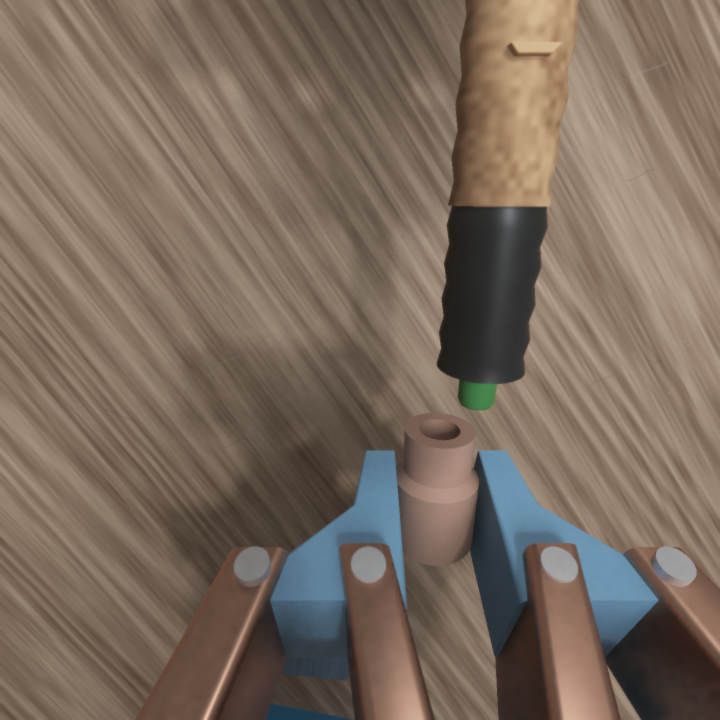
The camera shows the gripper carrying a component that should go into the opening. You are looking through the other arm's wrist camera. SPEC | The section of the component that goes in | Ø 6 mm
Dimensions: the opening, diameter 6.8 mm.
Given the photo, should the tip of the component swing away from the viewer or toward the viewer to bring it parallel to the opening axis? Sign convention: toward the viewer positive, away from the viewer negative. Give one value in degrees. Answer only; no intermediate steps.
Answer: 0.0

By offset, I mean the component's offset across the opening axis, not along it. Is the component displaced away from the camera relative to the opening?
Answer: Yes

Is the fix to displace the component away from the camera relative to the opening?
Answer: No

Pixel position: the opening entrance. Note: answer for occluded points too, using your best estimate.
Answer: (439, 429)

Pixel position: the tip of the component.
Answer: (475, 403)

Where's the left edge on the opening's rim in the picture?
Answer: (419, 426)

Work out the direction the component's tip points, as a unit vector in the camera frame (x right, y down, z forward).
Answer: [0.00, 0.93, 0.36]

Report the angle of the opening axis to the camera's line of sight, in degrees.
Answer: 60.0

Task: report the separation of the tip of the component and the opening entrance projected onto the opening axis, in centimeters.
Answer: 0.45

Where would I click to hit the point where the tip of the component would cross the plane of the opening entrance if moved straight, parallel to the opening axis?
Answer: (472, 427)
